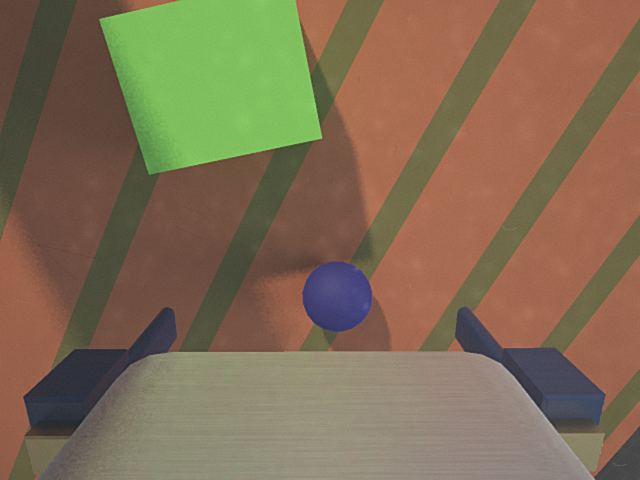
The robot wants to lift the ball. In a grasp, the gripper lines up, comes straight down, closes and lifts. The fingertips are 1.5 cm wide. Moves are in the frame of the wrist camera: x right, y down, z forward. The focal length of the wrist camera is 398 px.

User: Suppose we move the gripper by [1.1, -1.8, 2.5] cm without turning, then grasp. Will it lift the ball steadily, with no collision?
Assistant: No.
